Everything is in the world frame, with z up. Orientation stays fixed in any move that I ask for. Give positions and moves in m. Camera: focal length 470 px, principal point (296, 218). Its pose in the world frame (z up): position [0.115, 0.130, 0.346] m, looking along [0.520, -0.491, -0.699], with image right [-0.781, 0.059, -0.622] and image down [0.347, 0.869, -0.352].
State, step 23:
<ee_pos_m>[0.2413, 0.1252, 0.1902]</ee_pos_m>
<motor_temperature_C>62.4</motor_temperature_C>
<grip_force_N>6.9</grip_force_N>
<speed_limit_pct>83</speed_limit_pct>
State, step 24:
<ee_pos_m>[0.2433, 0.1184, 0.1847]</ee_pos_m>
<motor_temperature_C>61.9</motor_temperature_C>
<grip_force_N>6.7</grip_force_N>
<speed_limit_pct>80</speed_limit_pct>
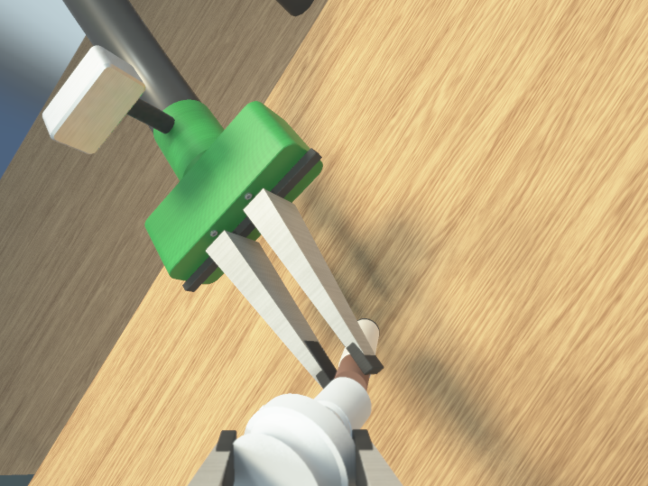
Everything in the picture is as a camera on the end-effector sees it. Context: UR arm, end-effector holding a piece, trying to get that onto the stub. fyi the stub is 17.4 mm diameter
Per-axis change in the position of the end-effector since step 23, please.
[0.0020, -0.0068, -0.0055]
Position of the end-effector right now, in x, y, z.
[0.2433, 0.1184, 0.1847]
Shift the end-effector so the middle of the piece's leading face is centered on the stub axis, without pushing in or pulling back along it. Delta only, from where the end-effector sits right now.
[0.0018, 0.0006, 0.0003]
